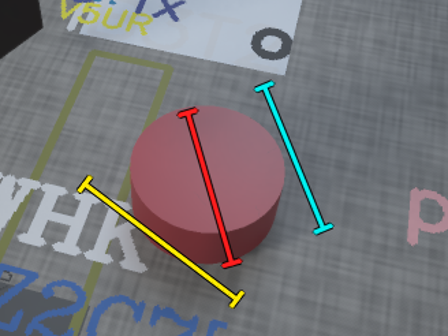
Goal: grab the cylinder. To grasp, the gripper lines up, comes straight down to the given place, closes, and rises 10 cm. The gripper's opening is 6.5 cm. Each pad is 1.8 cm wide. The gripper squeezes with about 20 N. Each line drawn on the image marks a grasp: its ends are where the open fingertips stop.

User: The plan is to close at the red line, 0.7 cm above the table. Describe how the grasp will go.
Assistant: It's held firmly, and lifts cleanly.
